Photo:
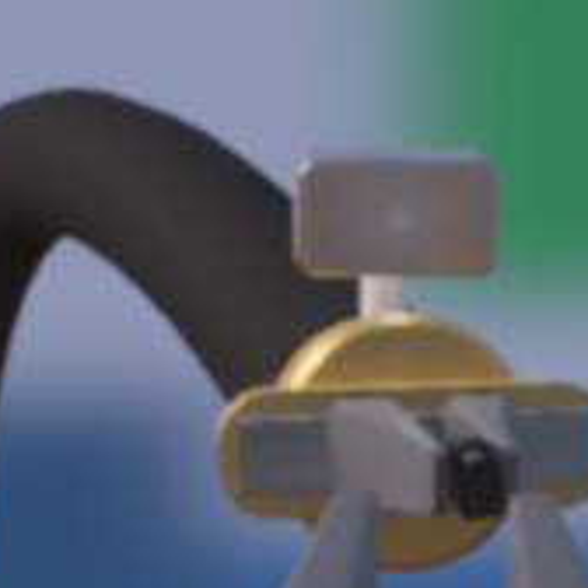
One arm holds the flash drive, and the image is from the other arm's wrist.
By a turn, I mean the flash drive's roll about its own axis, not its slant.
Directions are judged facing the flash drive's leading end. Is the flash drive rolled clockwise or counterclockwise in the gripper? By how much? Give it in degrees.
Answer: counterclockwise, 12 degrees

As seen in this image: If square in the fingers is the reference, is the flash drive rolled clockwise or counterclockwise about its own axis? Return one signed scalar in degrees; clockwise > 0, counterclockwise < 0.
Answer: -12
